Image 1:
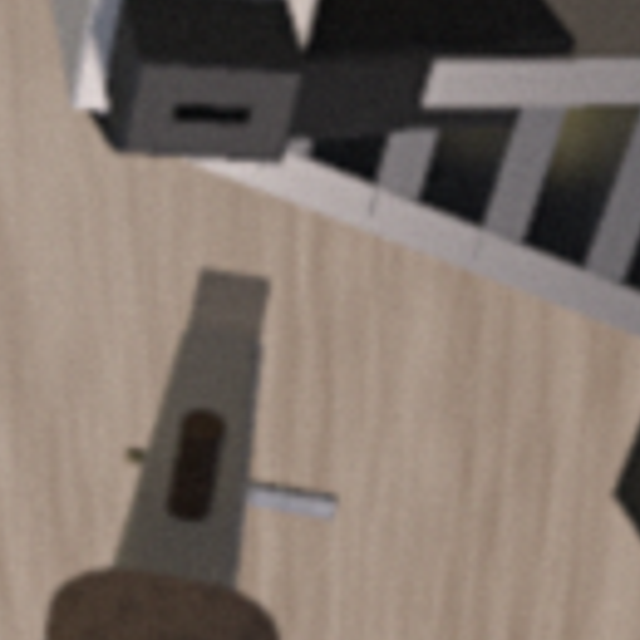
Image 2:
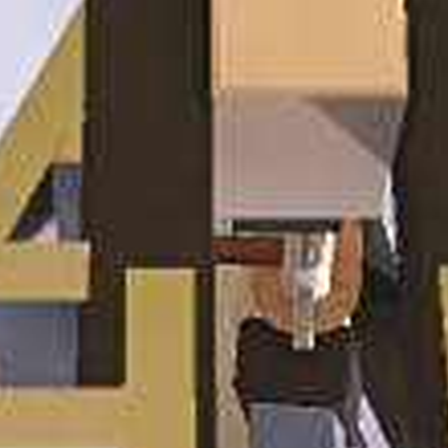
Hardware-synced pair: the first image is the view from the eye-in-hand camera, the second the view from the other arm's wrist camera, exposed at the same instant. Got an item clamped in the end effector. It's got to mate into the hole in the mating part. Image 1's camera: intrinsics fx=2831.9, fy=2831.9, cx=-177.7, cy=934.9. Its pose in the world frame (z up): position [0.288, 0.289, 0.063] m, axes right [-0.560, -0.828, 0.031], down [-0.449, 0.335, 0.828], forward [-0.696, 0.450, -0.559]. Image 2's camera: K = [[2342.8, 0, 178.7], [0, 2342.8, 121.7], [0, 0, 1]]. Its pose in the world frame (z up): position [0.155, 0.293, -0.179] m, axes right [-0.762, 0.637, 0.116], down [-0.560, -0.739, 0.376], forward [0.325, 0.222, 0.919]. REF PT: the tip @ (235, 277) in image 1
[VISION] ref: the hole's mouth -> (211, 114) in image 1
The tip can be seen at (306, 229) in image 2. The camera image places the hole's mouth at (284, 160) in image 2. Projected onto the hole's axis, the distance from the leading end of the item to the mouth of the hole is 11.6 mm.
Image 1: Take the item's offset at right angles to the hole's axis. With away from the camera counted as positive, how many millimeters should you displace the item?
-1.7 mm

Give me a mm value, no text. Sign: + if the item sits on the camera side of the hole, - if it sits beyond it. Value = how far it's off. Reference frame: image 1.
-1.7

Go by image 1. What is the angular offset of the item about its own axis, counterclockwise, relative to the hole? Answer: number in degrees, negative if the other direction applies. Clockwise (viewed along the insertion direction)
3

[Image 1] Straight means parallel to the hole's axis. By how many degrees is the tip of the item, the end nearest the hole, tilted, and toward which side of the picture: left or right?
15° to the right

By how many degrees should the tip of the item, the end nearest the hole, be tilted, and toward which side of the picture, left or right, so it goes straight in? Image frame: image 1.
15° to the left

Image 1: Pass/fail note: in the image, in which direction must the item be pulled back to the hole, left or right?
Right

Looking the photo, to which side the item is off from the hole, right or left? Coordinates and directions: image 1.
Left

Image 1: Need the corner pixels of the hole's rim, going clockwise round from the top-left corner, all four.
(174, 102), (253, 107), (248, 126), (170, 121)

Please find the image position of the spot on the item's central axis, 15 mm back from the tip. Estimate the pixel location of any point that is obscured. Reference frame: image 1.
(195, 474)

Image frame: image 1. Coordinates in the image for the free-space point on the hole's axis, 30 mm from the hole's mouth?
(300, 487)

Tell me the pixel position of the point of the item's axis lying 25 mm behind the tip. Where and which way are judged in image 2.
(306, 259)

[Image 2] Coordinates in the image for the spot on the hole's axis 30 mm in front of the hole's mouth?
(264, 319)

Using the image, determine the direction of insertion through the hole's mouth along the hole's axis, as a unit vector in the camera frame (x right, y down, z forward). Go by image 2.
[0.00, -0.38, -0.92]

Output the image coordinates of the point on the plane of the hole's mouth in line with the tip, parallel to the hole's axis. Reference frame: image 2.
(317, 160)

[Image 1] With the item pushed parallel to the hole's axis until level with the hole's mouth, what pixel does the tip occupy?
(204, 144)
